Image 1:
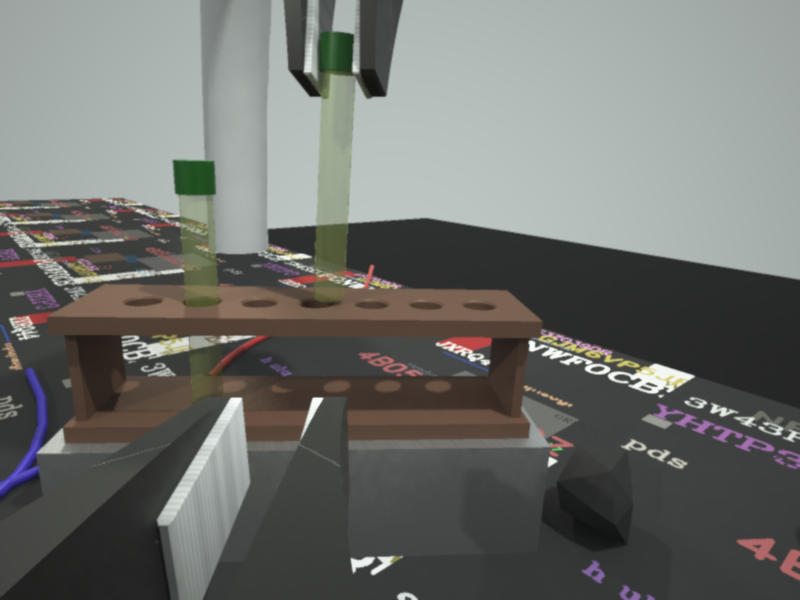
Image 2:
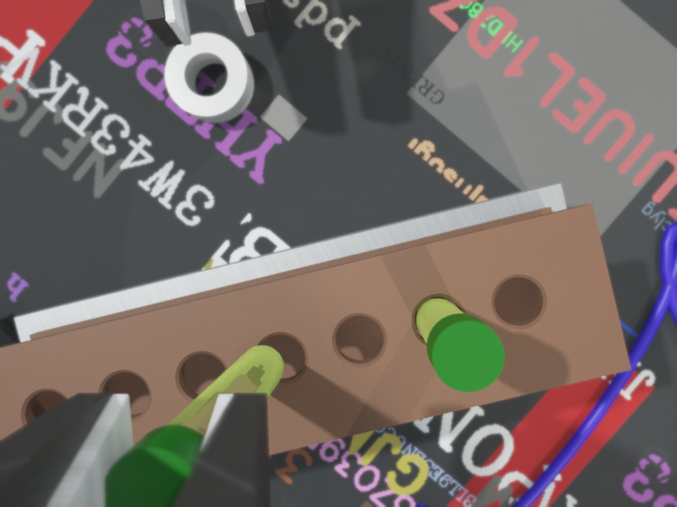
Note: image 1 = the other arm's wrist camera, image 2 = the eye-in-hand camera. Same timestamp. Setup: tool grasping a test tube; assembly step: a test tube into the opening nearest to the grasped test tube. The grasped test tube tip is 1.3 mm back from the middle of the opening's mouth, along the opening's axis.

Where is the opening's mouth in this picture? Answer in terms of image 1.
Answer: (316, 303)

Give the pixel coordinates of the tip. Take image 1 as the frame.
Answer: (328, 298)

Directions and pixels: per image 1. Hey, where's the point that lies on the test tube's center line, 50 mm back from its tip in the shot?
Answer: (336, 127)

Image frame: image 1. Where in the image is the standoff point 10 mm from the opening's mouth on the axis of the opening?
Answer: (316, 270)

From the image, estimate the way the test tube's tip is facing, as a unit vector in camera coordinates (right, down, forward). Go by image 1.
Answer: [-0.08, 0.96, 0.27]

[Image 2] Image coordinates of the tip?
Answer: (262, 366)

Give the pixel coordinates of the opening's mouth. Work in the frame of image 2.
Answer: (280, 359)

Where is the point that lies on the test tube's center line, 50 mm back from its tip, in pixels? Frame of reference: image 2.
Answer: (203, 435)

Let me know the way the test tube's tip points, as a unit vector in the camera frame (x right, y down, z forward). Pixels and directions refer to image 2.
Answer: [0.06, -0.04, 1.00]

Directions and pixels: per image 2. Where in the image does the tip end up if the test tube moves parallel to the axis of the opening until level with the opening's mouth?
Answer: (263, 365)

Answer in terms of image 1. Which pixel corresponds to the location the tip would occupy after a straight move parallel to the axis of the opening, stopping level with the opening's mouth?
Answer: (328, 302)

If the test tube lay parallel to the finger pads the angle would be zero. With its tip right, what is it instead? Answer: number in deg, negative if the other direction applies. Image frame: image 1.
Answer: -3.7

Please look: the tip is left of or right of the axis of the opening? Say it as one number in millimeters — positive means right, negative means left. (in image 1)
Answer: 3.8

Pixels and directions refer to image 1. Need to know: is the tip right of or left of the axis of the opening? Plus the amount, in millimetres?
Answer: right, 3.8 mm

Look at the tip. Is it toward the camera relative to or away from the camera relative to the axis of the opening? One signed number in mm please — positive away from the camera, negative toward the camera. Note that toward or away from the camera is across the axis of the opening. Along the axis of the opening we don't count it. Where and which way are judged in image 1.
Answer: 0.2

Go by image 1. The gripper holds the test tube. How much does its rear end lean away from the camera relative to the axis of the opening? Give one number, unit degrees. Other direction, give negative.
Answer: -0.5

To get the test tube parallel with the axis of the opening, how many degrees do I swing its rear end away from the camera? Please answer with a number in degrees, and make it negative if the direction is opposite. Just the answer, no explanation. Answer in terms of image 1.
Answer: 0.5

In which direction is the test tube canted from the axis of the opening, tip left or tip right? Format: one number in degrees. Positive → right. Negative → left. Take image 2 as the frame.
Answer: 2.2
